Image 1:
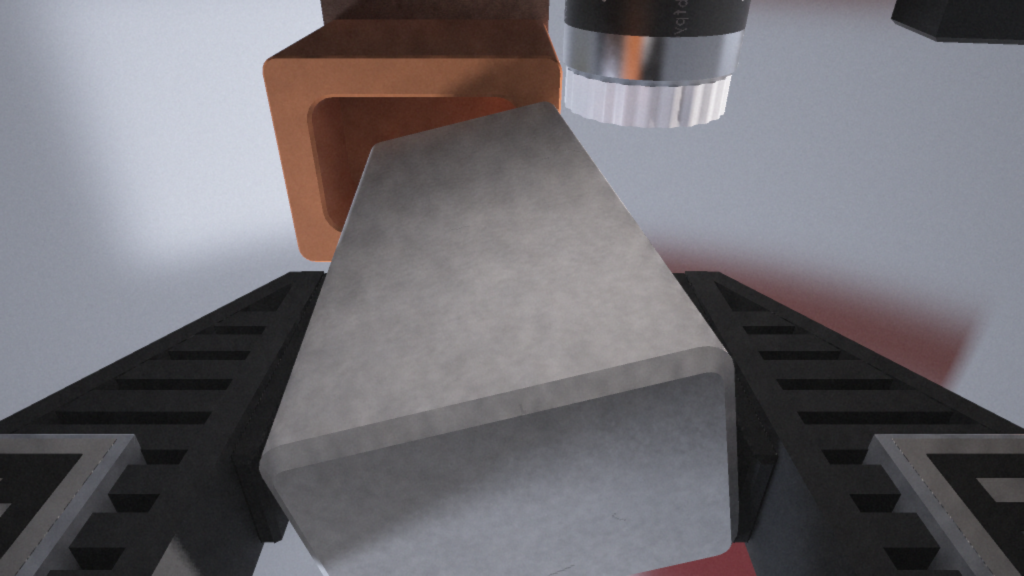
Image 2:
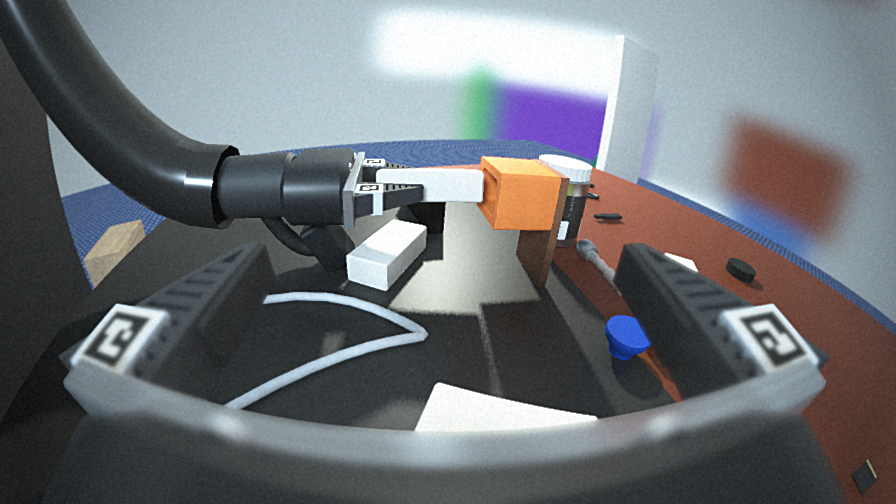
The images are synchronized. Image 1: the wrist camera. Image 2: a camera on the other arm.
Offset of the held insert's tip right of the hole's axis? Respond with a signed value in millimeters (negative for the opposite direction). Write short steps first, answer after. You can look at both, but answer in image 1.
Tip at (475, 178), hole at (419, 169)
Gap along the axis ≈ 3.3 mm
Pushed straight in, it lands at (476, 172)
Its miss has a component of 55.9 px right
Scale that way ≈ 5.42 px/mm
Offset = 55.9 / 5.42 = 10.3 mm
=> 10.3
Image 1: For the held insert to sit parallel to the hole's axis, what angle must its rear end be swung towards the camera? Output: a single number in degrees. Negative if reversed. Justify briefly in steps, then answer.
Tip at (475, 178)
50 mm back along its center line: (497, 335)
If it were straight, that would be at (456, 349)
The difference has a component of 21.0 px towards the camera
At about 7.41 px/mm, that's 21.0 / 7.41 = 2.8 mm
Its rear end leans asin(2.8 / 50) = 3° that way, so its tip points away from the camera
=> -3
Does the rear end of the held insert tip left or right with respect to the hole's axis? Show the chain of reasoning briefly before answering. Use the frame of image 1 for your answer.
Tip at (475, 178)
50 mm back along its center line: (497, 335)
If it were straight, that would be at (456, 349)
The difference has a component of 35.4 px right
At about 9.13 px/mm, that's 35.4 / 9.13 = 3.9 mm
Its rear end leans asin(3.9 / 50) = 4° that way, so its tip points left
=> Right
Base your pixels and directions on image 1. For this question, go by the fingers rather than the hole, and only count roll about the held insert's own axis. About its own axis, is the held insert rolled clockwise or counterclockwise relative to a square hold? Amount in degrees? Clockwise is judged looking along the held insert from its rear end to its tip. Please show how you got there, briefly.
Across its tip, its midline runs from (393, 199) to (558, 158)
Square in the fingers, that would run from (389, 181) to (559, 176)
So it's rolled about 13° counterclockwise
=> Counterclockwise, 13°
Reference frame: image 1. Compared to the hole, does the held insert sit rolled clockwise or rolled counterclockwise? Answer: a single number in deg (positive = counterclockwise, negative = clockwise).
13
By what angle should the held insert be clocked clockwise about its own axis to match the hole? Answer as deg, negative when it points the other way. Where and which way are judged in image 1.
13
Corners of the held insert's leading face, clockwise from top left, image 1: (376, 148), (548, 105), (567, 206), (409, 245)
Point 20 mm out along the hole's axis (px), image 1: (404, 215)
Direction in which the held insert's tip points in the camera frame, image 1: [-0.09, -0.49, 0.87]
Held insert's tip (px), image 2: (479, 185)
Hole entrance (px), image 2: (487, 190)
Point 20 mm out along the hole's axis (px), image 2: (460, 190)
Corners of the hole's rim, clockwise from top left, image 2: (482, 166), (497, 181), (492, 217), (479, 199)
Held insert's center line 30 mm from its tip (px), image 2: (438, 184)
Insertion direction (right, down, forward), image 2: [0.99, -0.01, 0.17]
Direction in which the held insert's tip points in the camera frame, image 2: [1.00, 0.00, 0.08]
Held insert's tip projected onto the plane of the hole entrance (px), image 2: (483, 185)
